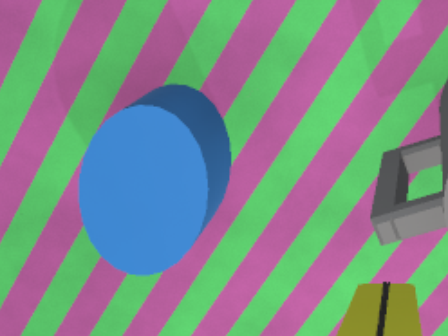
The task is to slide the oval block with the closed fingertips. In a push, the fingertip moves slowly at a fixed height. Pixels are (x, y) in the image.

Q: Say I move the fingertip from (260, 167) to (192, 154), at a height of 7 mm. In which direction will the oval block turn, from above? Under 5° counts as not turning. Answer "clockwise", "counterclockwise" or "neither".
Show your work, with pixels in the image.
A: In the image, it goes mostly left.
The center of mass is at (158, 179). Projected to the push's height, it's at (167, 171).
The push's line passes above the center of mass.
Pushing left, above the center of mass, turns it counterclockwise.
Answer: counterclockwise
